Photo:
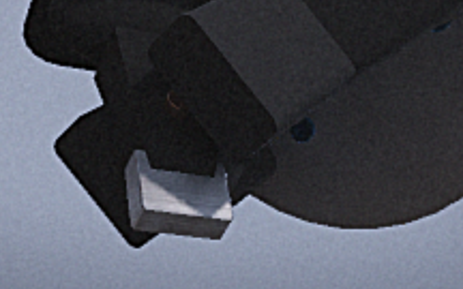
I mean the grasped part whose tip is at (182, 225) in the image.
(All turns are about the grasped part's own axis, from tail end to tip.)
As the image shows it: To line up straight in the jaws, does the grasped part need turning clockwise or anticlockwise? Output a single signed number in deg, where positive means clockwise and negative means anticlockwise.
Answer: 20

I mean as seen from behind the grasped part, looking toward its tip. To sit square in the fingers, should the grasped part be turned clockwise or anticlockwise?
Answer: anticlockwise
